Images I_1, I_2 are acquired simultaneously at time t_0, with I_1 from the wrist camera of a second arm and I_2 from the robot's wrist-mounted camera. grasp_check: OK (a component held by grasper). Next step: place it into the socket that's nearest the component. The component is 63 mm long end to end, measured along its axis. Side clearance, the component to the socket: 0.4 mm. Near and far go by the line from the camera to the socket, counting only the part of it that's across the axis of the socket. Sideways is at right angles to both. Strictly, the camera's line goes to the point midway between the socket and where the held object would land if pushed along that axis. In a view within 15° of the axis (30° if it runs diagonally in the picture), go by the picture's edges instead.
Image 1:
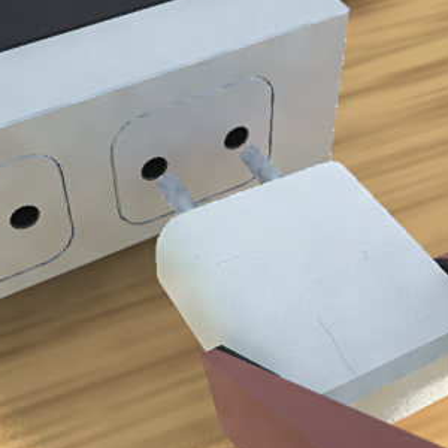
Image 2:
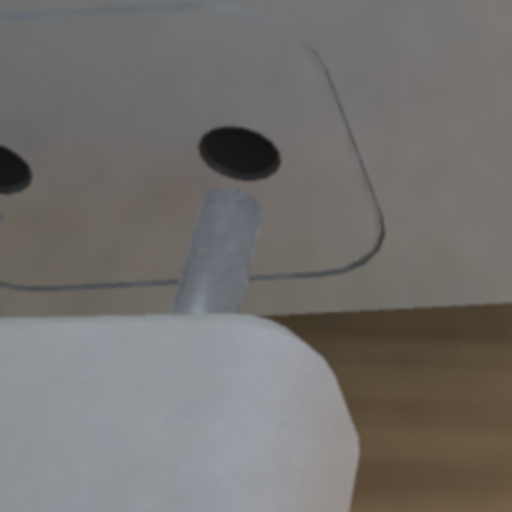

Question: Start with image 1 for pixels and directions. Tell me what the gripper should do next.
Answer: Turn the component 3° anticlockwise, as seen from its rear end. Then guide it straight in.
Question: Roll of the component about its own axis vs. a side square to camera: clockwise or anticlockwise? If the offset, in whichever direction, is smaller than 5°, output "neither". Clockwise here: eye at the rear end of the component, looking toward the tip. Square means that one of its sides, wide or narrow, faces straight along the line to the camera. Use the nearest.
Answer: Clockwise
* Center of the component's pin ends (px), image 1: x=207, y=165
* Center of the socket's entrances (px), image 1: x=196, y=153
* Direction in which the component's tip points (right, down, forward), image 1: [-0.50, -0.65, 0.57]
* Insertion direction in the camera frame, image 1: [-0.50, -0.65, 0.57]
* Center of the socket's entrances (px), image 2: x=114, y=161
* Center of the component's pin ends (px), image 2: x=103, y=205
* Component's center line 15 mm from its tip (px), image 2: x=48, y=372
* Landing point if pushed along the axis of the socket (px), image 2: x=118, y=161
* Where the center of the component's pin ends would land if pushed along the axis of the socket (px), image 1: x=197, y=153
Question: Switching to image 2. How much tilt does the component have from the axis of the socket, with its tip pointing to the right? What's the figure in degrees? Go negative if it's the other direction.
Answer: 0
